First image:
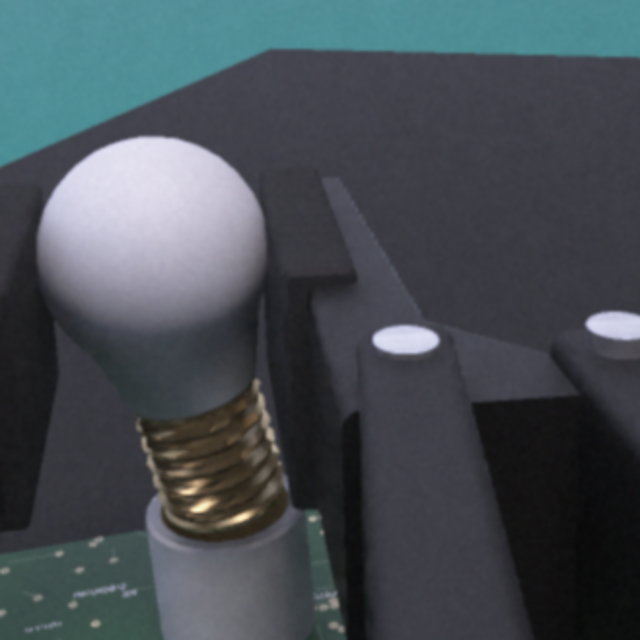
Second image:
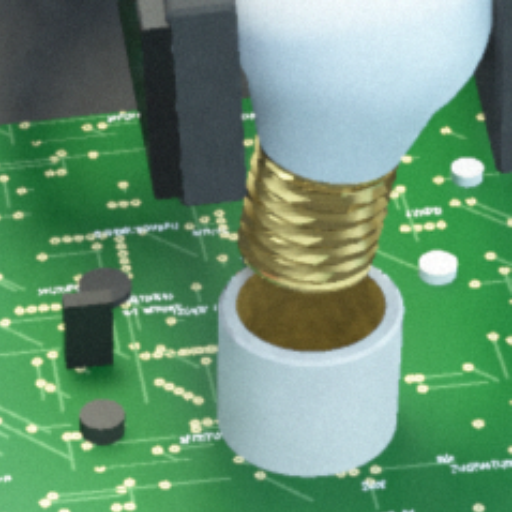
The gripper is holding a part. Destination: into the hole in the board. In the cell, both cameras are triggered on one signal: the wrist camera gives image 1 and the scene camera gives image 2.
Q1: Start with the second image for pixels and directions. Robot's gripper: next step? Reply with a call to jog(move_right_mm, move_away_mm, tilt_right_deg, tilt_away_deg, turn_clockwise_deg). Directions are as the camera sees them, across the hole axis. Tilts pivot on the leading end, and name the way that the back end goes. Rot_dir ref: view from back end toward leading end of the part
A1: jog(0.8, -4.0, -8, -1, 0)
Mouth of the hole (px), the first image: (224, 504)
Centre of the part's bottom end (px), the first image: (225, 496)
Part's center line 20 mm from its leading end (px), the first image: (177, 333)
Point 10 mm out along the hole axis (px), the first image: (214, 424)
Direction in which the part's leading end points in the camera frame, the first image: [0.25, 0.93, 0.26]
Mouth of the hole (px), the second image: (310, 304)
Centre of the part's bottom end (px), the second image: (304, 252)
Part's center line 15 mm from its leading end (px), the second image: (331, 130)
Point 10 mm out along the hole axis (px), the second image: (313, 225)
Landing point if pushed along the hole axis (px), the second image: (303, 278)
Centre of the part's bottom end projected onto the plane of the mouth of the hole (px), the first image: (229, 524)
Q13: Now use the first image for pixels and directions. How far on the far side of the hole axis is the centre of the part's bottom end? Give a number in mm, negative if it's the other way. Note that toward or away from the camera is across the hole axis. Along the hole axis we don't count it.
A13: -4
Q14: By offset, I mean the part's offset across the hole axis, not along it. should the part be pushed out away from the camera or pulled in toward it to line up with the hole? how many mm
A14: pushed out away from the camera, 4 mm
